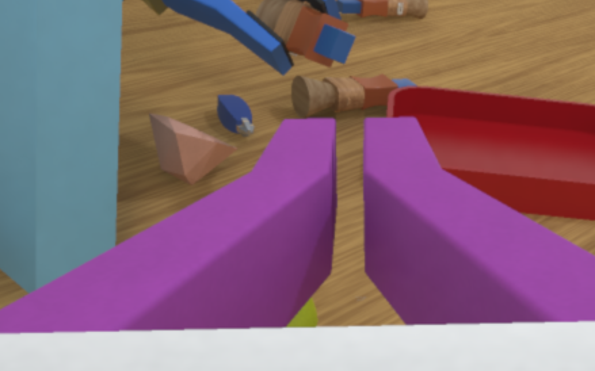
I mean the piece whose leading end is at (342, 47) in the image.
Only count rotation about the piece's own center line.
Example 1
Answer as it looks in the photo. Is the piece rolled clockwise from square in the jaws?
No
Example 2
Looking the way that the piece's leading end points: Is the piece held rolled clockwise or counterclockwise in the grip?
Clockwise
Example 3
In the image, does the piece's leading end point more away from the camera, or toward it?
Toward
